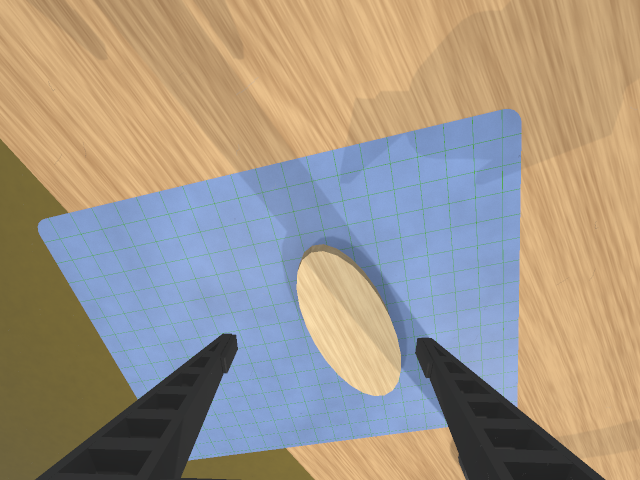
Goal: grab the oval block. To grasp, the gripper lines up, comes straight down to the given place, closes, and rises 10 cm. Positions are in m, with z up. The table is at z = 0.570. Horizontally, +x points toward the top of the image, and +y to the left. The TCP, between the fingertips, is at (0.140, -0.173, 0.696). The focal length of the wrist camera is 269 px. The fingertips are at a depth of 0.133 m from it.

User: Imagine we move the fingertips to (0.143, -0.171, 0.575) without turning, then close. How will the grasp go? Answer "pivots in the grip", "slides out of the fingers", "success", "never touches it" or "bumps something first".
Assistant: slides out of the fingers

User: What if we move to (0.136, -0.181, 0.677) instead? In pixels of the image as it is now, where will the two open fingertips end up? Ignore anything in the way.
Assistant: (262, 324) and (418, 327)

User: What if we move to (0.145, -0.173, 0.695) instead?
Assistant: (237, 331) and (416, 335)

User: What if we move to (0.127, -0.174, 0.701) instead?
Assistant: (237, 369) and (416, 374)

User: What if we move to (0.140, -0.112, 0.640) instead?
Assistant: (175, 284) and (301, 286)
